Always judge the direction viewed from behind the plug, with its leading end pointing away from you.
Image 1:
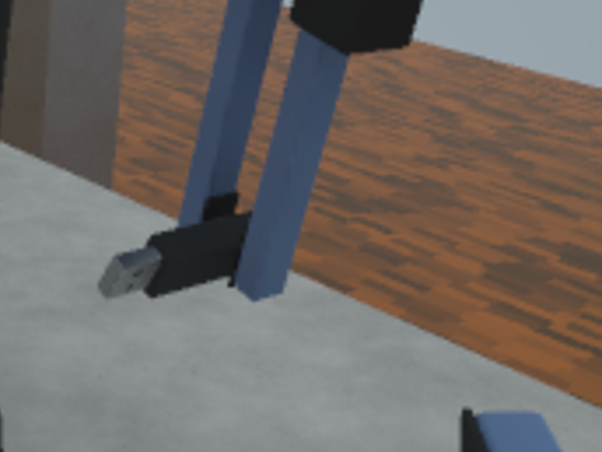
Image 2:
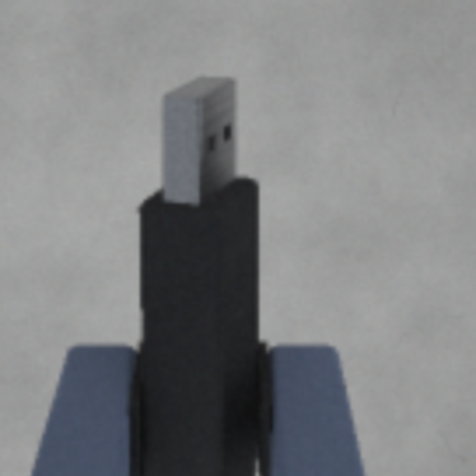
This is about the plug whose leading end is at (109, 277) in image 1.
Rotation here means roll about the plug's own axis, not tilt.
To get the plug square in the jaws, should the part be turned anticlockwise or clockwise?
Clockwise
